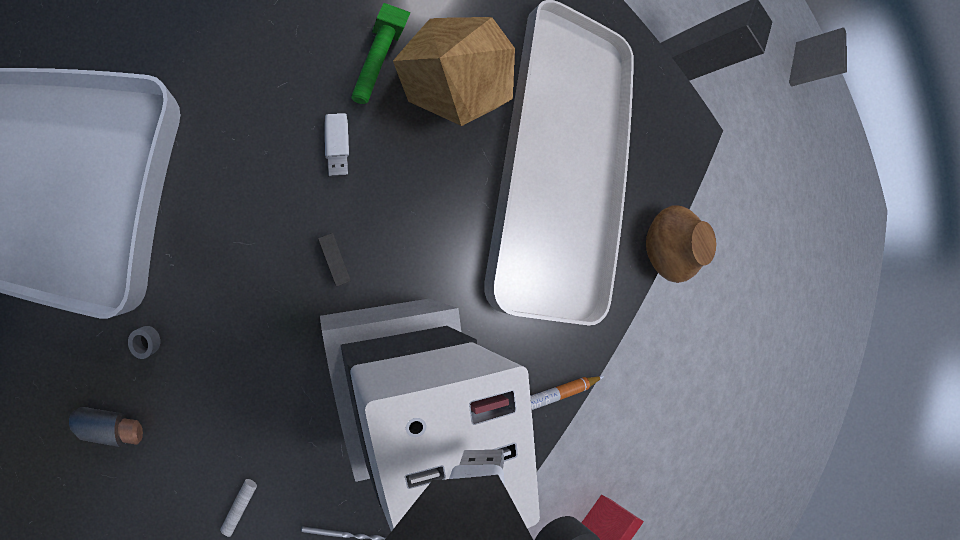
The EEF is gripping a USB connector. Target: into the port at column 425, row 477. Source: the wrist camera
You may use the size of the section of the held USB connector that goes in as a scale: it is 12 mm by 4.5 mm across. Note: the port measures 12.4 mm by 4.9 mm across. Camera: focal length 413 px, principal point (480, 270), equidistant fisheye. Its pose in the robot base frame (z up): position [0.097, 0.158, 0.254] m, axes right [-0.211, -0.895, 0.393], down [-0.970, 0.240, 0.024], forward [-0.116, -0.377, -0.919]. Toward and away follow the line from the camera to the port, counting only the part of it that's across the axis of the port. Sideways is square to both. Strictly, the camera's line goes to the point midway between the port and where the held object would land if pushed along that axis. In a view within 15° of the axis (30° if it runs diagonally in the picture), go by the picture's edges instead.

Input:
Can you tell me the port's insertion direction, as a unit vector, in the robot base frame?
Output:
[0.00, 0.00, -1.00]
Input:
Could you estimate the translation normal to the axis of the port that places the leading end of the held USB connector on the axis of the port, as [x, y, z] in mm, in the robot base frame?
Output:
[-5.6, 18.0, 0.0]
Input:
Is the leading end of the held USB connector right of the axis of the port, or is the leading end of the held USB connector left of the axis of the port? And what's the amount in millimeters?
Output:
right, 18.8 mm
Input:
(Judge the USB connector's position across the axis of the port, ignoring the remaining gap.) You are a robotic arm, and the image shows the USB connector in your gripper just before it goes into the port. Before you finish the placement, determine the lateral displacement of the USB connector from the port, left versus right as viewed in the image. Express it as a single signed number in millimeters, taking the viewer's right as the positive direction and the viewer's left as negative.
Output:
+18.8 mm
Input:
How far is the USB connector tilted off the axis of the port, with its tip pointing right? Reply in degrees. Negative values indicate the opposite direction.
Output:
29
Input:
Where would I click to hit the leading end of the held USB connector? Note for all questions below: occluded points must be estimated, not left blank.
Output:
(484, 455)
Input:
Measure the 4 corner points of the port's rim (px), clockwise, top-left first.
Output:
(405, 475), (442, 465), (444, 478), (408, 488)
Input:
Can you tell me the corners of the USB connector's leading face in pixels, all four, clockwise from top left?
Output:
(463, 449), (503, 448), (504, 460), (465, 461)
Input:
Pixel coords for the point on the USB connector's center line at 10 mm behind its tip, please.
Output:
(479, 473)
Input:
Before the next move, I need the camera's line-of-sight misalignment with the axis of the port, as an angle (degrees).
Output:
33°
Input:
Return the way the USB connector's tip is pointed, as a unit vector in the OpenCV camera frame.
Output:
[0.13, -0.13, 0.98]
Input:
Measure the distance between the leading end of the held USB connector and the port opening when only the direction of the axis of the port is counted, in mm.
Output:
9.3 mm
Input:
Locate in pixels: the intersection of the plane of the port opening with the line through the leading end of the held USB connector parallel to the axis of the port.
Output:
(472, 443)
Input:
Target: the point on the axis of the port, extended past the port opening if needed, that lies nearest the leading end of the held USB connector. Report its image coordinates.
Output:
(434, 491)
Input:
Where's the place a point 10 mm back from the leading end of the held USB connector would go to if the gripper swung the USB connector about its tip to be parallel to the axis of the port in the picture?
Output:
(498, 469)
